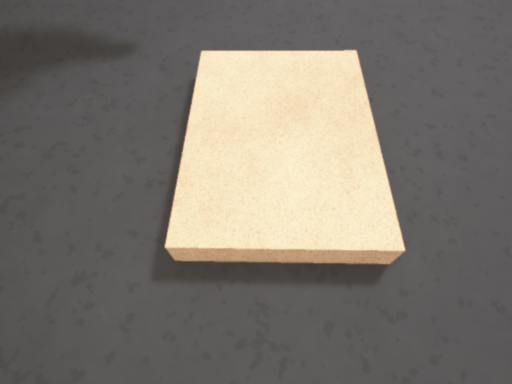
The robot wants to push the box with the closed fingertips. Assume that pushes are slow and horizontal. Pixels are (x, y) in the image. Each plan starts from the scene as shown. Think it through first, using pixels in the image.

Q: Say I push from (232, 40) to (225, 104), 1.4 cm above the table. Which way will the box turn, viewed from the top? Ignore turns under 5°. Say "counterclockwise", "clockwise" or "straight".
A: Center of mass: (279, 139)
Looking along the push, its line passes 4.5 cm right of the center of mass.
Pushing on the right turns it counterclockwise.
Answer: counterclockwise

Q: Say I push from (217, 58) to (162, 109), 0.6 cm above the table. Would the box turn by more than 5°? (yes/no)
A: Center of mass: (279, 139)
Looking along the push, its line passes 10.7 cm right of the center of mass.
Pushing on the right turns it counterclockwise.
Answer: yes

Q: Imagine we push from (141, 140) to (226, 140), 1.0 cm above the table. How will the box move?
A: Center of mass: (279, 139)
The line of the push goes through the center of mass.
That leaves almost no lever to turn it.
Answer: It slides along with almost no turn.

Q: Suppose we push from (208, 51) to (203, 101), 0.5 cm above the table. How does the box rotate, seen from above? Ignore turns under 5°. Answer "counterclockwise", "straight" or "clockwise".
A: Center of mass: (279, 139)
Looking along the push, its line passes 6.5 cm right of the center of mass.
Pushing on the right turns it counterclockwise.
Answer: counterclockwise

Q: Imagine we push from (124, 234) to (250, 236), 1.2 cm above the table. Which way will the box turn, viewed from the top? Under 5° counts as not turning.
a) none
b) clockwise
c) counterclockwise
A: Center of mass: (279, 139)
Looking along the push, its line passes 8.1 cm right of the center of mass.
Pushing on the right turns it counterclockwise.
Answer: c

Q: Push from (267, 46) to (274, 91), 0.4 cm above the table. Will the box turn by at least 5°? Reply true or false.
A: Center of mass: (279, 139)
Looking along the push, its line passes 0.2 cm left of the center of mass.
That leaves almost no lever to turn it.
Answer: false

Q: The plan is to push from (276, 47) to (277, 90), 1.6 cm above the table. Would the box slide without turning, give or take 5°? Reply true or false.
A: Center of mass: (279, 139)
Looking along the push, its line passes 0.1 cm right of the center of mass.
That leaves almost no lever to turn it.
Answer: true

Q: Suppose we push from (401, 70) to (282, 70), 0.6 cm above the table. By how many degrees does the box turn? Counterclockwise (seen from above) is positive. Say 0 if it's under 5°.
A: Center of mass: (279, 139)
Looking along the push, its line passes 9.2 cm right of the center of mass.
Pushing on the right turns it counterclockwise.
Answer: 30
